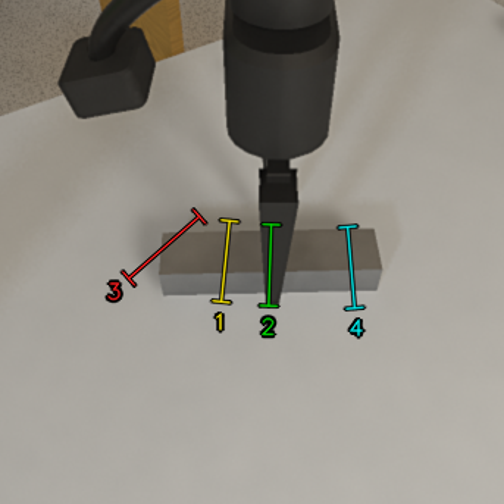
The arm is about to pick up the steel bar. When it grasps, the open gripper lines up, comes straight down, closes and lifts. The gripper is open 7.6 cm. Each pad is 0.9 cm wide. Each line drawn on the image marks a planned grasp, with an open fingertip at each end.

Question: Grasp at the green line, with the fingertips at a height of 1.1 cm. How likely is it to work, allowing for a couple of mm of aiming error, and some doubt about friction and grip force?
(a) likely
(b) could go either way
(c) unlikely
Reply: a
